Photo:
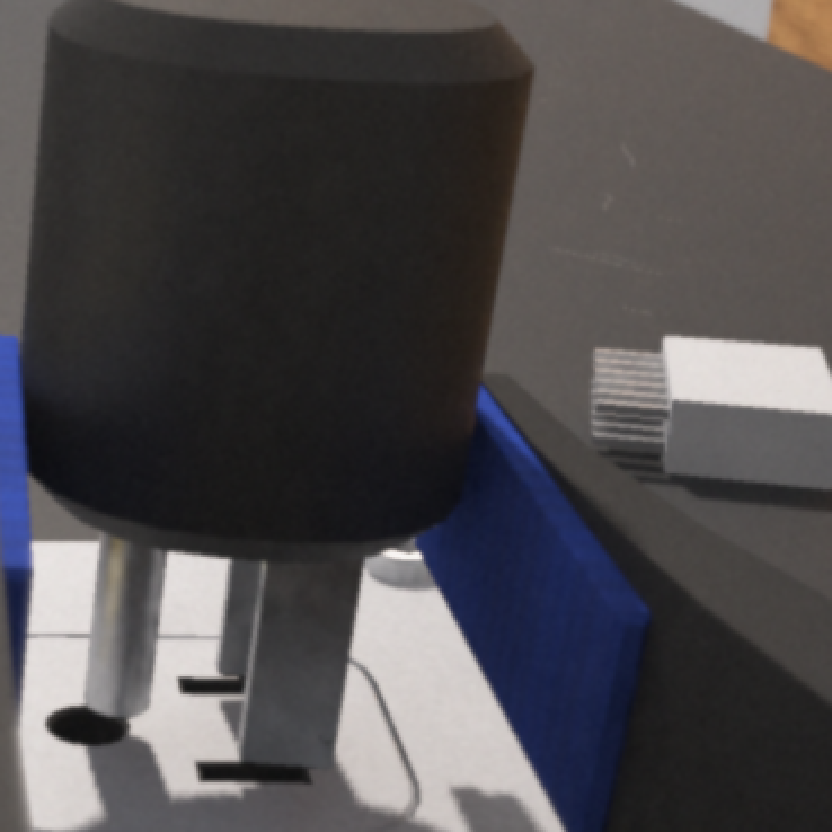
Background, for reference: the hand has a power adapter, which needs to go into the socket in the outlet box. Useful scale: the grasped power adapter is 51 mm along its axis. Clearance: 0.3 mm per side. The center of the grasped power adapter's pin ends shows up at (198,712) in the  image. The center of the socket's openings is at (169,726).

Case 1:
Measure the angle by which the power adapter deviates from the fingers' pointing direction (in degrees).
90

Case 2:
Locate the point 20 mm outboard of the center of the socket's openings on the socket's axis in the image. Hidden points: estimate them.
(180,467)

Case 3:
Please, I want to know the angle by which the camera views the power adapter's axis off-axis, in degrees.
62

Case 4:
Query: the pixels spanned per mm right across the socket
14.0

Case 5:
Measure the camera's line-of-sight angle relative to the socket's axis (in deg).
62

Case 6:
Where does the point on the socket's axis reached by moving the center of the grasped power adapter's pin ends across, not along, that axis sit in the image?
(170,706)

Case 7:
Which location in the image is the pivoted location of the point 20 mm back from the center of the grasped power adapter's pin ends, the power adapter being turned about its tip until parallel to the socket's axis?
(211,450)

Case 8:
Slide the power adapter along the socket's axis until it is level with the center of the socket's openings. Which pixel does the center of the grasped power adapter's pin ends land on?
(197,733)

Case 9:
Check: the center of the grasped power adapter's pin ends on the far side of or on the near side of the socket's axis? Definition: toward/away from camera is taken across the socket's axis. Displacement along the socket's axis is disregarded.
Near side

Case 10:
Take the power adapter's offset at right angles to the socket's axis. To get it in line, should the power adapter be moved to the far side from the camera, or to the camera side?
To the far side from the camera, 1 mm.

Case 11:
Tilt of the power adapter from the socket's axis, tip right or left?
Left

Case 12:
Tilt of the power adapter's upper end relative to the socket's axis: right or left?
Right

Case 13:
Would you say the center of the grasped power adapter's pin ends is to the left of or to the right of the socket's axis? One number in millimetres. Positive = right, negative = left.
2

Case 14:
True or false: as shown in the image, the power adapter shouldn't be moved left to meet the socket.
False
